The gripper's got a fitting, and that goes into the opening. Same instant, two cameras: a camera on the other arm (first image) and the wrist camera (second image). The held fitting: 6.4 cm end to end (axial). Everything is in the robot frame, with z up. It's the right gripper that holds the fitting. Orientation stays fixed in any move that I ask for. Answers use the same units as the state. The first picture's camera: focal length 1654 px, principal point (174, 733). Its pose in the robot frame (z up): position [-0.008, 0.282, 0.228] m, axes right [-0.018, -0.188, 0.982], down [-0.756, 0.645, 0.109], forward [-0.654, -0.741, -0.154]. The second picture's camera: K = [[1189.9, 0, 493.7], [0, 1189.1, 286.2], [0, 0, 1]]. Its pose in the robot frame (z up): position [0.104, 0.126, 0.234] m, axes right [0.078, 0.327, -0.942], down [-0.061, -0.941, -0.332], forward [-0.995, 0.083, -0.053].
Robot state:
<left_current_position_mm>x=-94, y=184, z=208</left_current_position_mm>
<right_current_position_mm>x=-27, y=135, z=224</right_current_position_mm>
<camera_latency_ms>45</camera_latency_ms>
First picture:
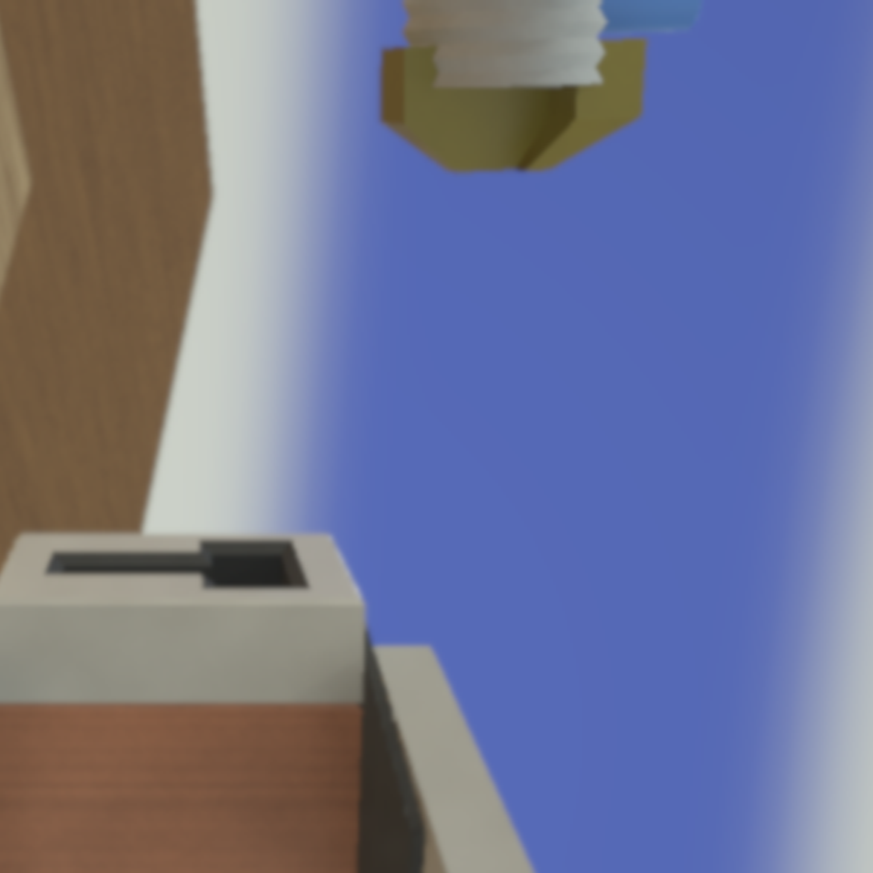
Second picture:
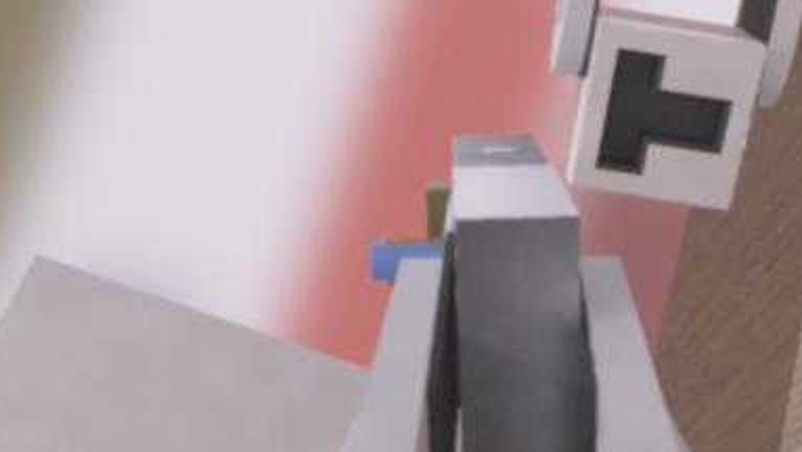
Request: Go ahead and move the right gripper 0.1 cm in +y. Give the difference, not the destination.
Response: x=0, y=1, z=0
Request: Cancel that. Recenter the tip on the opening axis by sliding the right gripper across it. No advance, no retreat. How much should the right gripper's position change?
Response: x=6, y=18, z=-23
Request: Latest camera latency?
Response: 45 ms
